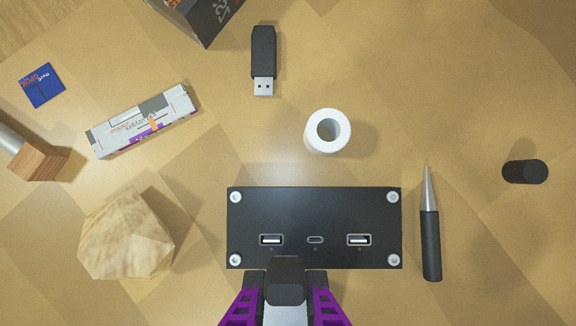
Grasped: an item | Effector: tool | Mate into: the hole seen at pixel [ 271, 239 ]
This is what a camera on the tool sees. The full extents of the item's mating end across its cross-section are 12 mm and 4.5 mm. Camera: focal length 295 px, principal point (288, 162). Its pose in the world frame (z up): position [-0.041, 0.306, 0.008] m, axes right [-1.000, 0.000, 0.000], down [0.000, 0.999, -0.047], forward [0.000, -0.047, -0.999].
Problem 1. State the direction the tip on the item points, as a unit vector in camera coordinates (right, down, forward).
[0.00, 0.05, 1.00]
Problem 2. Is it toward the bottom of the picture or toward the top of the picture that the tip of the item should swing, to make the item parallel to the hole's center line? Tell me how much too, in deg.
0°
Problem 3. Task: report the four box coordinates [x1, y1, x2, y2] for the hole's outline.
[260, 235, 282, 244]
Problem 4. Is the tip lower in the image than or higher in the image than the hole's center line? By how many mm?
5 mm lower
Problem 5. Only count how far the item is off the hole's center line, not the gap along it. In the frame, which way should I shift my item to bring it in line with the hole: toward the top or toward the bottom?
top
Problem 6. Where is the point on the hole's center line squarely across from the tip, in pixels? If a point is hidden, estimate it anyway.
(268, 249)
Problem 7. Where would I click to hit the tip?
(286, 259)
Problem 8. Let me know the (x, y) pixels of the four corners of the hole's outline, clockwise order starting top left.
(260, 235), (282, 235), (282, 244), (260, 244)
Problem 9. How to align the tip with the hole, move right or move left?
left
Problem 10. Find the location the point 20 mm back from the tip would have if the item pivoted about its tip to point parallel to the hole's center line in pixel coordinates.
(285, 272)
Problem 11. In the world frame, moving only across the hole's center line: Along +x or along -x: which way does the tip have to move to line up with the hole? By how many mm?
9 mm +x
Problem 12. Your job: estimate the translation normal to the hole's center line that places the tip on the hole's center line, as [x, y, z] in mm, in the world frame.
[8.8, -5.4, 0.0]
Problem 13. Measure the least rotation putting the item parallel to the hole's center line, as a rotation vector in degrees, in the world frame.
[0, 0, 0]
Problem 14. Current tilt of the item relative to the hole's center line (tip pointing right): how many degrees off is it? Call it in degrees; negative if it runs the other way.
0
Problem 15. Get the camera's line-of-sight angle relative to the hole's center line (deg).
12
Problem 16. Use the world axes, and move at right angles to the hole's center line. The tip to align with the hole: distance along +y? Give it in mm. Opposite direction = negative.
-5
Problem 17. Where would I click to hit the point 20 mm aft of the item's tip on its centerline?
(285, 272)
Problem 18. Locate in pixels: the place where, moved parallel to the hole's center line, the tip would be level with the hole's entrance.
(286, 248)
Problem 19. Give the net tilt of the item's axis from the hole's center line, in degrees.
0
